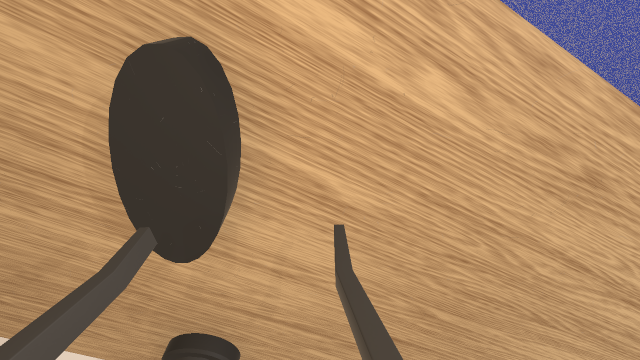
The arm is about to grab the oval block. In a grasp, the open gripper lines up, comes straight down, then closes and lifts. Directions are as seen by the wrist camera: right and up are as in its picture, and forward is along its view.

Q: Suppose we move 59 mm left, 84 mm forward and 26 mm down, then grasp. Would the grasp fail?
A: Yes

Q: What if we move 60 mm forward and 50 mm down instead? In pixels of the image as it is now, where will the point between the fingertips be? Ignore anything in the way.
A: (266, 288)

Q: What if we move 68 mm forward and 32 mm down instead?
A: (268, 259)
